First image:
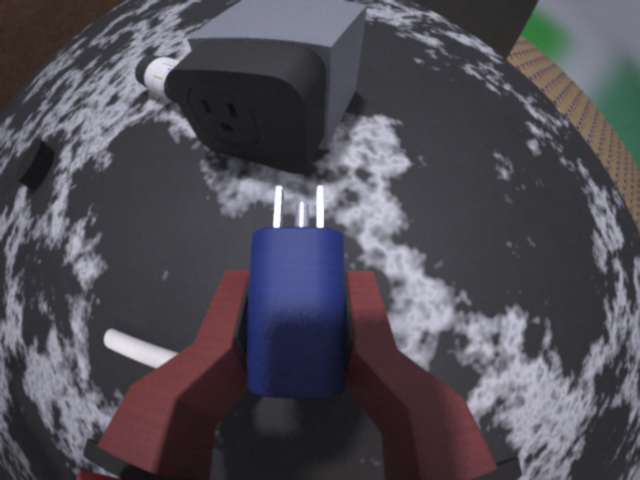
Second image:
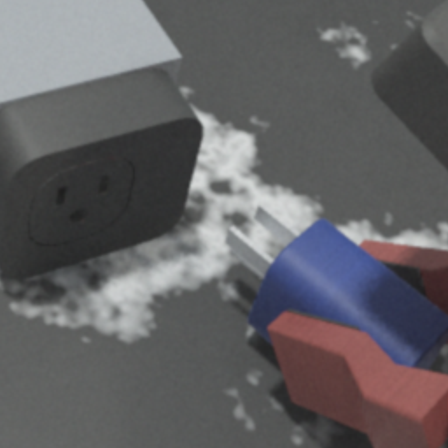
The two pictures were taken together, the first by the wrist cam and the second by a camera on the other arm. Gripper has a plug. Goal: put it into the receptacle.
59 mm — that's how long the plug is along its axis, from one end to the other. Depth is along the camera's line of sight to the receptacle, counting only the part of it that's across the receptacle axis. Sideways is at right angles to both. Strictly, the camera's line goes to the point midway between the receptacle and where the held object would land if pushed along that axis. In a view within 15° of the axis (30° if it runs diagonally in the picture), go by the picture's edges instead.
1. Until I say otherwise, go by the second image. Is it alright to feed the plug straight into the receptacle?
Not yet. Swing the plug's tail end 17° left and 11° closer to the camera, pivoting on its tip. Shift the plug 32.8 mm left and 25.6 mm closer to the camera. Then slide it straight in.
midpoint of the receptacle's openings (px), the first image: (222, 118)
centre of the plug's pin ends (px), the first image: (301, 196)
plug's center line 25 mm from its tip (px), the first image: (299, 270)
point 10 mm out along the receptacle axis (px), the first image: (209, 136)
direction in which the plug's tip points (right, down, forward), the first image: [0.00, -0.96, 0.28]
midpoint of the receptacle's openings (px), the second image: (81, 202)
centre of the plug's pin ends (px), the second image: (238, 232)
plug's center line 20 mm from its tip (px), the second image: (294, 279)
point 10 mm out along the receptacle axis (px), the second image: (96, 230)
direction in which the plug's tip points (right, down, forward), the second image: [-0.69, -0.57, 0.45]
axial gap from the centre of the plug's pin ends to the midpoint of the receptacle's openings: 18.7 mm
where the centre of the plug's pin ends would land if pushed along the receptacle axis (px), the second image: (206, 183)
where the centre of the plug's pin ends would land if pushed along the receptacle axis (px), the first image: (320, 155)
